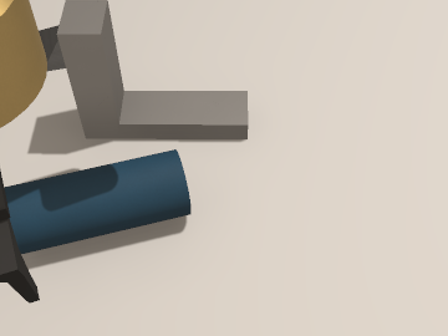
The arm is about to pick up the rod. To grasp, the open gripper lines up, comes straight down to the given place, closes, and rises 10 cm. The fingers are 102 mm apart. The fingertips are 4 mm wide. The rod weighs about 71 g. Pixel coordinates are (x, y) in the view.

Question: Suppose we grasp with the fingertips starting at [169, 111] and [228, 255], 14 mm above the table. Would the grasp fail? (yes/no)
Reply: yes
